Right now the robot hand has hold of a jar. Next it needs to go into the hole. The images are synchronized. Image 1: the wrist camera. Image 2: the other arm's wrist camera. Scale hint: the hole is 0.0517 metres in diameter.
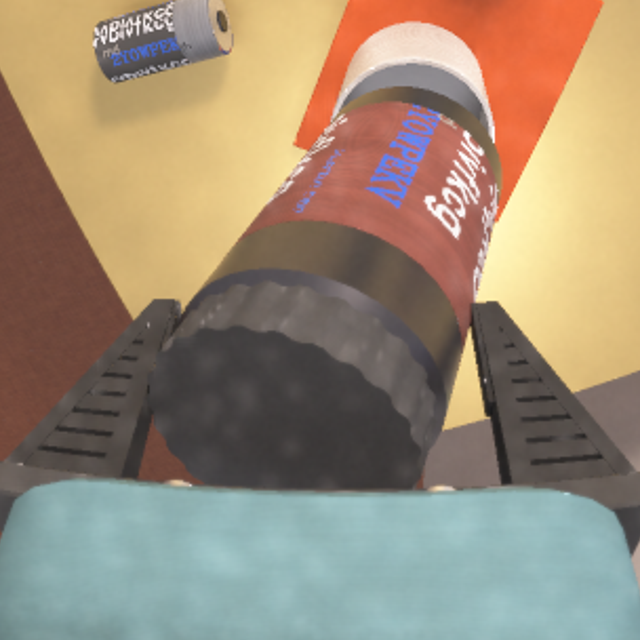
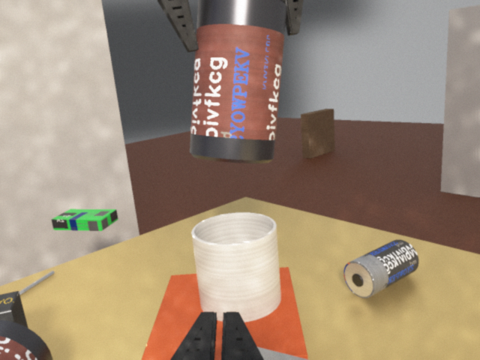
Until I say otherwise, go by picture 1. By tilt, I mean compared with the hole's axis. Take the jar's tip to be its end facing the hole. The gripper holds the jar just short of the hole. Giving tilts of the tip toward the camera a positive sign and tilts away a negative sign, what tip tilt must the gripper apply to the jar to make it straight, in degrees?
-3°
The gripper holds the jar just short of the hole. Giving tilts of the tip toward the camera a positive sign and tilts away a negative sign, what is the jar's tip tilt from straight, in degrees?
+3°
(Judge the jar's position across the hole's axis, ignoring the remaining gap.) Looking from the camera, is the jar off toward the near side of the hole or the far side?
Near side
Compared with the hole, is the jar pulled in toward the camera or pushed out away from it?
Pulled in
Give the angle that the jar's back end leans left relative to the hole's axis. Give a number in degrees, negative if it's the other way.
11
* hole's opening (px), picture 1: (412,138)
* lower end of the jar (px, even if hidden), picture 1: (410,171)
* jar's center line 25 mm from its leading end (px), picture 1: (388,216)
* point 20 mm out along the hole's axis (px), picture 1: (410,161)
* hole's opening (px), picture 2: (233,227)
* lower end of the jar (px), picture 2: (231,158)
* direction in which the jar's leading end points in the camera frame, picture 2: [-0.07, 0.99, 0.15]
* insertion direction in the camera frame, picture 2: [0.09, 0.96, 0.27]
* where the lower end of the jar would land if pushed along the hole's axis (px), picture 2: (238,231)
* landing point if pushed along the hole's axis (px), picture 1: (412,113)
